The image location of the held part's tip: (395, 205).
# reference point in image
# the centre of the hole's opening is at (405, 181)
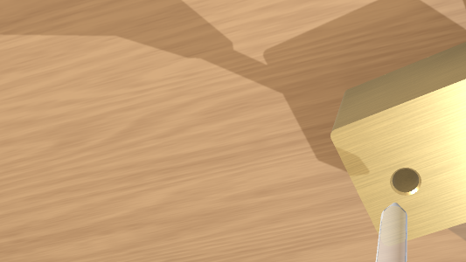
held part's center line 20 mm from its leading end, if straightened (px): (395, 238)
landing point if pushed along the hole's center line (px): (394, 183)
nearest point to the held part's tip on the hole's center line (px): (406, 202)
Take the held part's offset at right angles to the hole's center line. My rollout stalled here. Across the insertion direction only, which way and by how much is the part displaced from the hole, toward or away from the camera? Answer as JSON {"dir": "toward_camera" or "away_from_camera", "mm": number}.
{"dir": "away_from_camera", "mm": 0.8}
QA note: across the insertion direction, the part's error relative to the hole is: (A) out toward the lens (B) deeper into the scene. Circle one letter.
B
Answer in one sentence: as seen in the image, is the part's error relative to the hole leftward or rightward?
Its error is leftward.
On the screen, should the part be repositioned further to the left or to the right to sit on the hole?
It should be repositioned further to the right.
